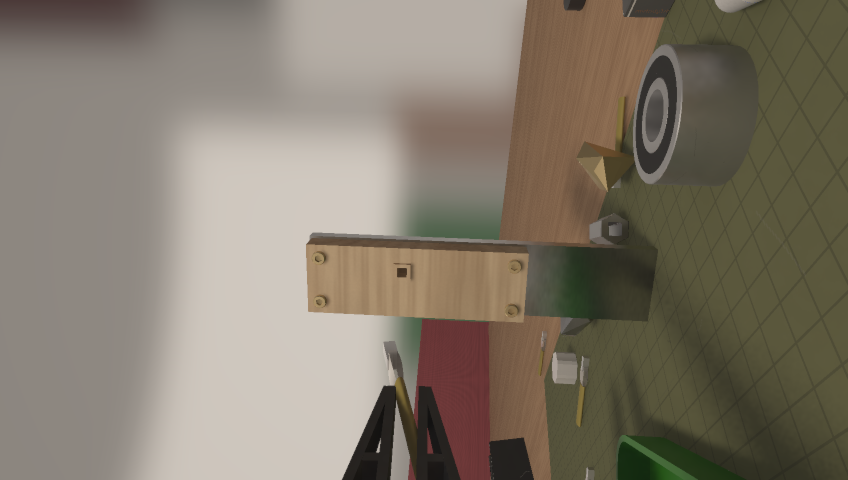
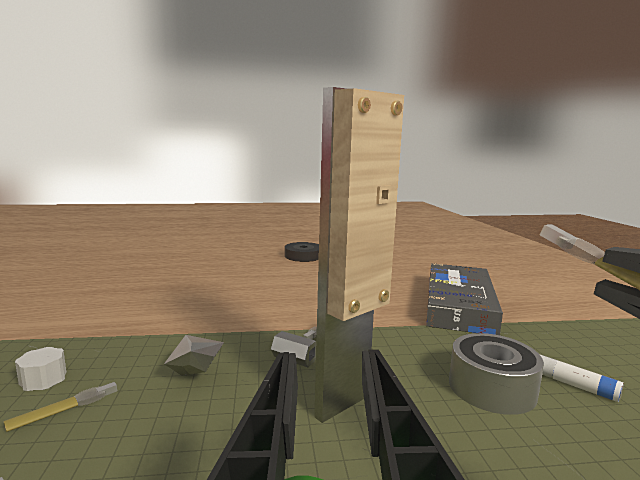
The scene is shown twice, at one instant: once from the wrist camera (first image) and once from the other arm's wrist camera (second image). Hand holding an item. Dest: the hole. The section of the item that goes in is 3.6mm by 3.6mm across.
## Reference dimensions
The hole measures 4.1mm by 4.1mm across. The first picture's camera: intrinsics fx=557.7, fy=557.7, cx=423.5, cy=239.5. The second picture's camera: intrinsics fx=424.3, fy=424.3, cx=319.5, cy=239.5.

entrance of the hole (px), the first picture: [401, 272]
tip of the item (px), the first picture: [388, 345]
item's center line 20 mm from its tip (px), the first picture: [400, 391]
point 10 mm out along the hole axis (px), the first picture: [399, 281]
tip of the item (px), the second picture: [545, 229]
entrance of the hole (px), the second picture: [385, 194]
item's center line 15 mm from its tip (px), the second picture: [590, 254]
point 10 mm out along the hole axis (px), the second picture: [404, 197]
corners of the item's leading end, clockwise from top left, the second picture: [544, 224], [551, 224], [546, 234], [539, 235]
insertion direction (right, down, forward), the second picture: [-0.67, -0.20, 0.71]
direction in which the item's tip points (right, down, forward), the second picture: [-0.47, -0.49, 0.73]
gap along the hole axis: 64.4 mm
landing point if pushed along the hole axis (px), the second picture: [383, 201]
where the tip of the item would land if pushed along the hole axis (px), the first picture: [408, 274]
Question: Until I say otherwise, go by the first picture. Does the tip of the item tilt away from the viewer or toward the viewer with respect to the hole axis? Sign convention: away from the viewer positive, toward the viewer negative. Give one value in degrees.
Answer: -8
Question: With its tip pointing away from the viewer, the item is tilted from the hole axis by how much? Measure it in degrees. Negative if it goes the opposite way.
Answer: -8
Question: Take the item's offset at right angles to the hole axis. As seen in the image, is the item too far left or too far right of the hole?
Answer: Too far right
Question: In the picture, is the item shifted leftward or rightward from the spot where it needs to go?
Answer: It's shifted rightward.
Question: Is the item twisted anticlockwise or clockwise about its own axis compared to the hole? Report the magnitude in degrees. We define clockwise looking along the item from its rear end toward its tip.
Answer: Hard to tell from this view: somewhere between 6 degrees clockwise and 23 degrees anticlockwise. A closer look or another angle would help.
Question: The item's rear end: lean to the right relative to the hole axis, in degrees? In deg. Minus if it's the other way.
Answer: 19
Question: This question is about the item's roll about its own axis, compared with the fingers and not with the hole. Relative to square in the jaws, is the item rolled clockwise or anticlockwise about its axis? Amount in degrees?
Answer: Can't tell exactly from this view: somewhere between 13 degrees clockwise and 16 degrees anticlockwise. A closer look or another angle would help.
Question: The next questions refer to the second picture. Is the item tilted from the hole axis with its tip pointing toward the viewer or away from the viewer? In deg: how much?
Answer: away, 9 degrees
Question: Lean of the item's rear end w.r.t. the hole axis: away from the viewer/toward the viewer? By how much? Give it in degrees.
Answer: toward, 9 degrees
